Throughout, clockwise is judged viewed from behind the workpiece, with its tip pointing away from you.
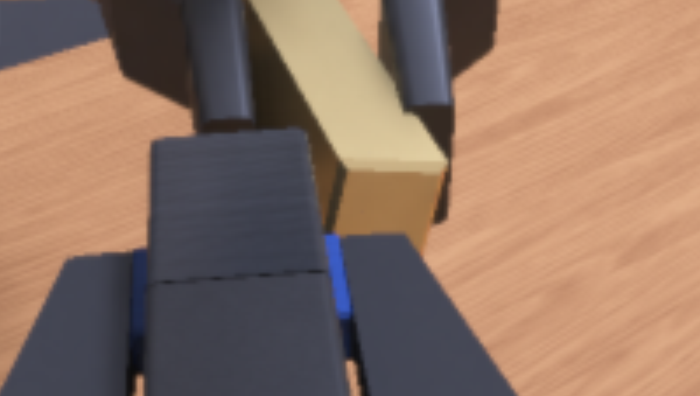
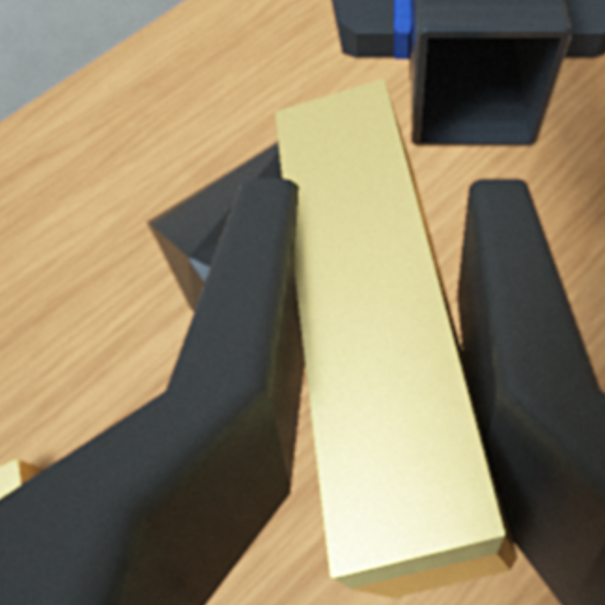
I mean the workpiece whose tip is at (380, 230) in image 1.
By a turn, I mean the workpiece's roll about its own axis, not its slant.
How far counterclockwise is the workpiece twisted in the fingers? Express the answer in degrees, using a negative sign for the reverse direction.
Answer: 13
